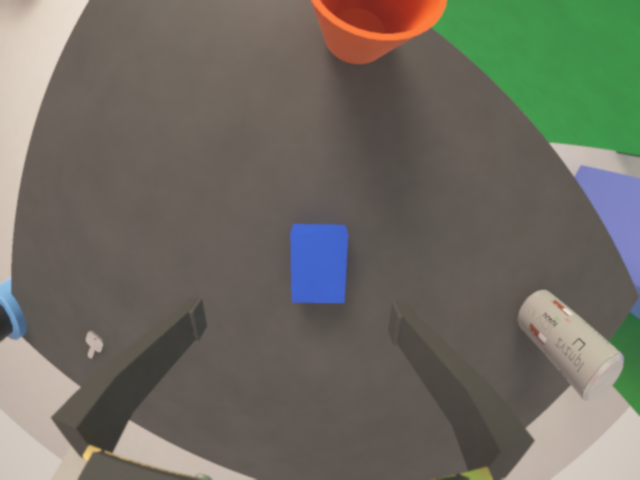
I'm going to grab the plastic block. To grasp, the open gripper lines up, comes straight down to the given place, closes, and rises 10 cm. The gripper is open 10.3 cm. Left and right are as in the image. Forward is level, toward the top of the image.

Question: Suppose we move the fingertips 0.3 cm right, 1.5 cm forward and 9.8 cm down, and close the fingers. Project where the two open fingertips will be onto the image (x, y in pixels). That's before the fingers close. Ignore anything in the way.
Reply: (245, 233) and (369, 234)

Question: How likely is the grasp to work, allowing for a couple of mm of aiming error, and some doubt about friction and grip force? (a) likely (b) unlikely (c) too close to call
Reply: a
